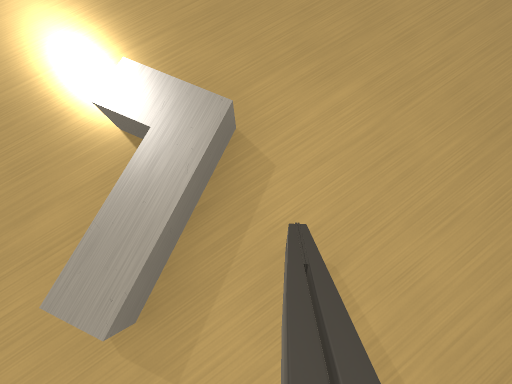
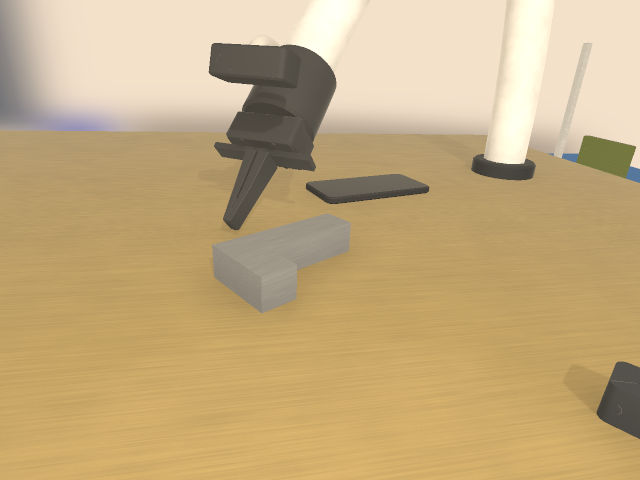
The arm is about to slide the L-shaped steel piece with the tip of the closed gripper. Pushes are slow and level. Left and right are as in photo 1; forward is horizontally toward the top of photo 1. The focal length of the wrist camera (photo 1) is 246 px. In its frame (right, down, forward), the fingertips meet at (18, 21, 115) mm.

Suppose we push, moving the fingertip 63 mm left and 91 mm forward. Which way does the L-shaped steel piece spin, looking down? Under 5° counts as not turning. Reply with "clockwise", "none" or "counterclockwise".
counterclockwise

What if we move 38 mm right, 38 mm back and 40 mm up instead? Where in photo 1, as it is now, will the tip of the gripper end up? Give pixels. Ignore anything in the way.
(463, 366)

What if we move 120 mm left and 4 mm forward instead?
(38, 228)

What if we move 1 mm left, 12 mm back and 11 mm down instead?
(290, 263)

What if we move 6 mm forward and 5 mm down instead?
(293, 225)

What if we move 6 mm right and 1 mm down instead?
(306, 237)
